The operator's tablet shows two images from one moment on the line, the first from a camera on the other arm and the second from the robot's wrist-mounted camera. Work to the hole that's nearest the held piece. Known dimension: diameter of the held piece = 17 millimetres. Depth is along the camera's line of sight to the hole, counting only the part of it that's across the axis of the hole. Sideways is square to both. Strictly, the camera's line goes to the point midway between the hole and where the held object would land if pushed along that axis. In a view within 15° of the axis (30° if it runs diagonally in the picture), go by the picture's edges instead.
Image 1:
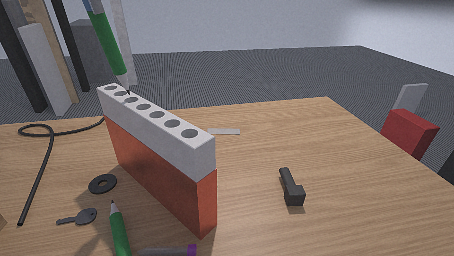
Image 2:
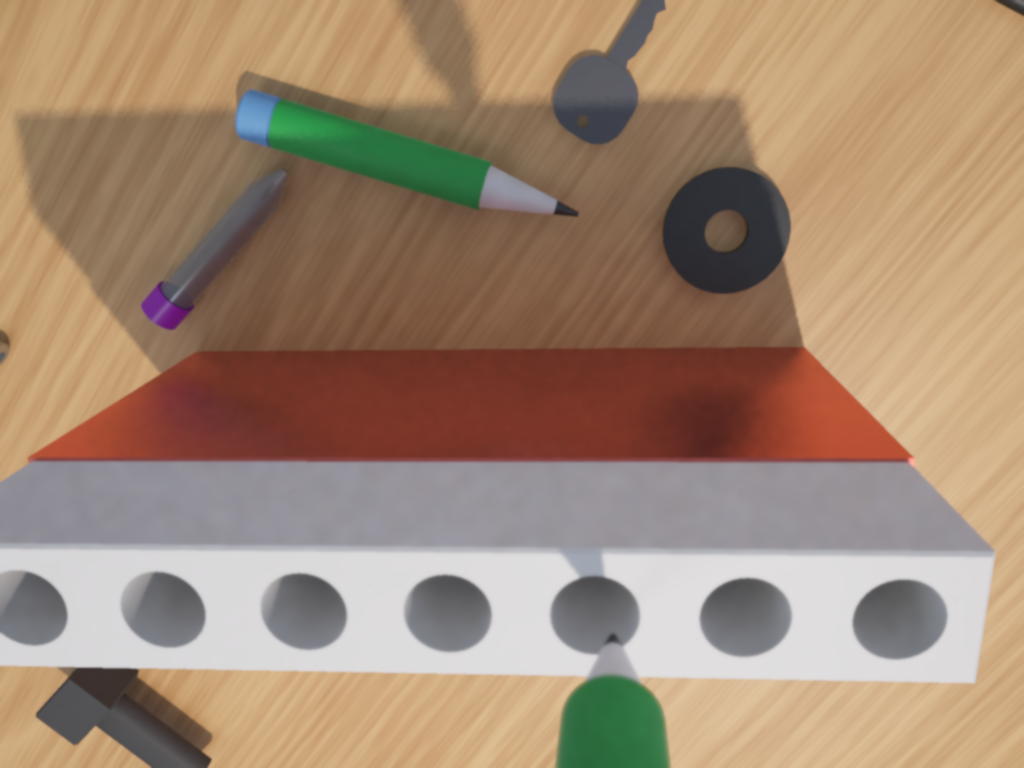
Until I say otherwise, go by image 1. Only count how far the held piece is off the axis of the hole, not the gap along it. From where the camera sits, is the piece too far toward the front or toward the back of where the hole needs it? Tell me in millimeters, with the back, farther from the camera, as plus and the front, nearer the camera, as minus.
+3.4 mm
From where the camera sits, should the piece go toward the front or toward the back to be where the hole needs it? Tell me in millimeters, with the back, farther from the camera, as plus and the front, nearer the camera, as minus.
-3.4 mm
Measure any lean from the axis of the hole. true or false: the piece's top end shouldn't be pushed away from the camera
false
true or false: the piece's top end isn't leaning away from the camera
true
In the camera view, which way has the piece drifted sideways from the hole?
To the left
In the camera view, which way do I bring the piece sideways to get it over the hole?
To the right
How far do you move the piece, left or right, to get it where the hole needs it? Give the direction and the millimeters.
0.9 mm right
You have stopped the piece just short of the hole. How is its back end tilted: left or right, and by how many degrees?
Left, 8°
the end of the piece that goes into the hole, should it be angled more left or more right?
left
